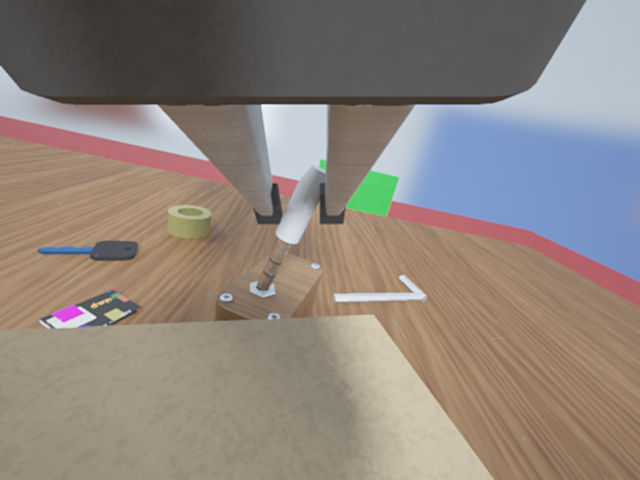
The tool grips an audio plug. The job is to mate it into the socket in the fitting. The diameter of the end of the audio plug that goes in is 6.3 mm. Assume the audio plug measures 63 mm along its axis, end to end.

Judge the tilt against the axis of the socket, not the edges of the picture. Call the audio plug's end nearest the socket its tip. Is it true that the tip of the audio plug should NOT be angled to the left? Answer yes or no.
yes
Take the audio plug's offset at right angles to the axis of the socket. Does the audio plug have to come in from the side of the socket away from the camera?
No
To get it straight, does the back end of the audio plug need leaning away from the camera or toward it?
Away from the camera
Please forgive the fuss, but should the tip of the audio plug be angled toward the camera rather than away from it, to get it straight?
Yes
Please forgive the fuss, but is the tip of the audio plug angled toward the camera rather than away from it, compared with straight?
No
